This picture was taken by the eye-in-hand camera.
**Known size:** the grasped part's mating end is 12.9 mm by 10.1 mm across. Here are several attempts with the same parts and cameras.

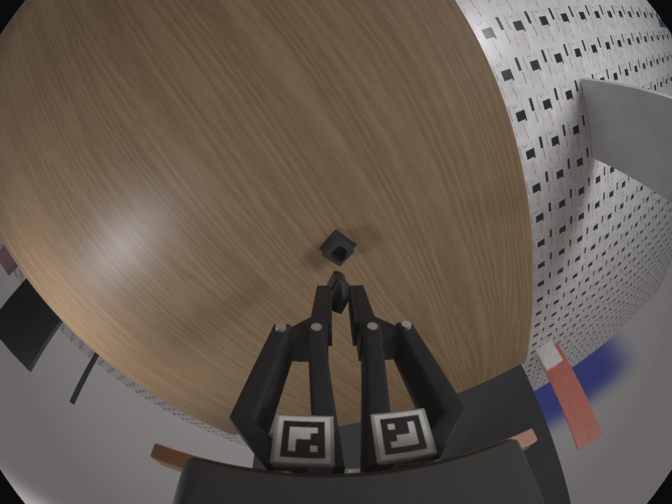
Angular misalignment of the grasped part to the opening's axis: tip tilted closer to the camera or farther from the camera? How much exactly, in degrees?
Farther, 8.9 degrees
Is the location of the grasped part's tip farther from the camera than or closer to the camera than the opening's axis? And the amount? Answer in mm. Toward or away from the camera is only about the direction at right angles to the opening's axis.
Closer, 1.9 mm
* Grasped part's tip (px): [335, 279]
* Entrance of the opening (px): [337, 254]
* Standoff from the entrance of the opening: 31.2 mm

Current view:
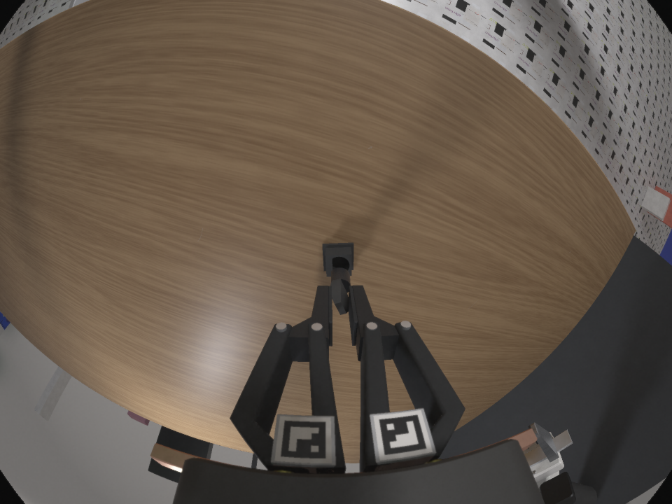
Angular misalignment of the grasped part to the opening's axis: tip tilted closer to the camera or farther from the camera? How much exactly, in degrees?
Closer, 3.7 degrees
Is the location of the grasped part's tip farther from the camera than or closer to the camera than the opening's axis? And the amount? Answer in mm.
Farther, 2.4 mm
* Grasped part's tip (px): [339, 275]
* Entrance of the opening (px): [338, 265]
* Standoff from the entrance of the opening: 7.1 mm

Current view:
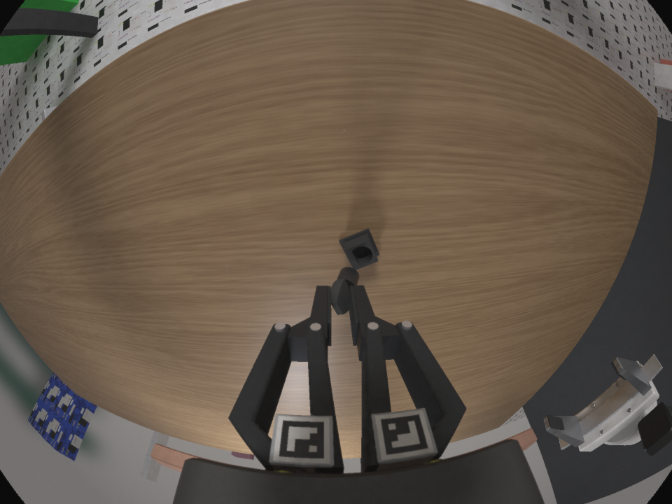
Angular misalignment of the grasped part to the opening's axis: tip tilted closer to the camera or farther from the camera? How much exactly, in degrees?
Closer, 4.2 degrees
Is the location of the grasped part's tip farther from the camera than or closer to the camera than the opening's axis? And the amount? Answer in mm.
Farther, 7.9 mm
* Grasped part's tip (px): [349, 274]
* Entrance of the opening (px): [361, 256]
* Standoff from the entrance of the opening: 6.7 mm

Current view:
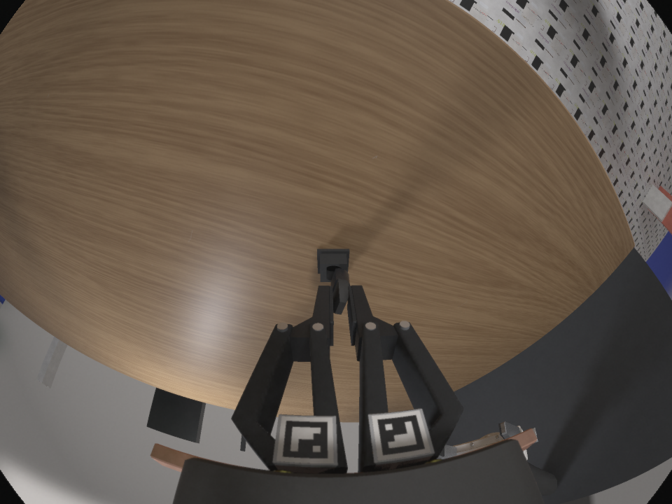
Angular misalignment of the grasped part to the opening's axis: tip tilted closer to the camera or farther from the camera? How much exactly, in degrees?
Farther, 9.9 degrees
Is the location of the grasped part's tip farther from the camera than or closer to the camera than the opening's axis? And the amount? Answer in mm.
Closer, 0.1 mm
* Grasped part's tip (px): [338, 276]
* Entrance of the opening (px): [333, 273]
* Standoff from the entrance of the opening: 2.5 mm

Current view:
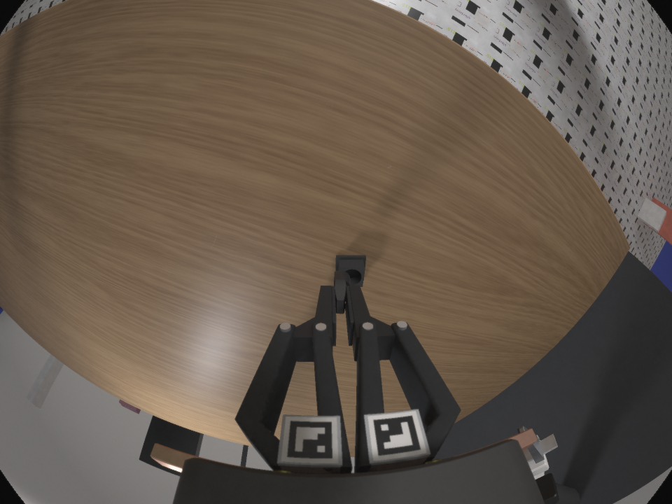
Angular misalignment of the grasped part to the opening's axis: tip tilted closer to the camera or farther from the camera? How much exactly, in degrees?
Farther, 6.2 degrees
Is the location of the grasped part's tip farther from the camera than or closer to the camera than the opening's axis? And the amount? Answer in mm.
Closer, 6.5 mm
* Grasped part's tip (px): [339, 278]
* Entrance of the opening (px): [351, 277]
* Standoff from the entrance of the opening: 8.2 mm

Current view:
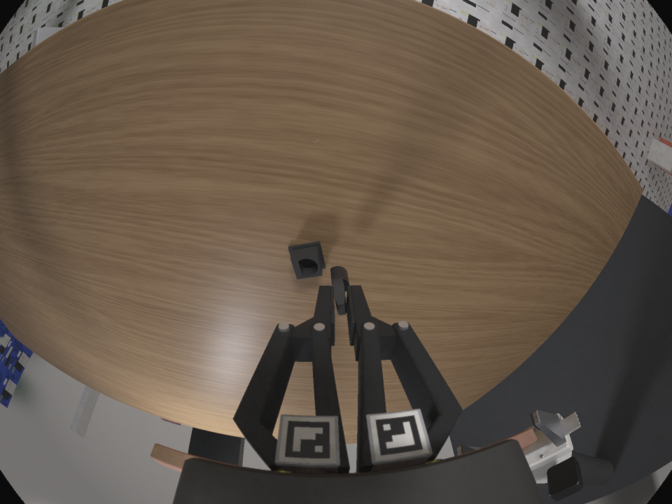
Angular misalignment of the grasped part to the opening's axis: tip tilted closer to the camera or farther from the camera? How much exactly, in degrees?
Closer, 3.8 degrees
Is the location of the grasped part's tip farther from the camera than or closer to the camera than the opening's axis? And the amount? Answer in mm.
Farther, 2.4 mm
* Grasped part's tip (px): [337, 273]
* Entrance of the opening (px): [306, 267]
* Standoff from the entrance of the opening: 3.0 mm
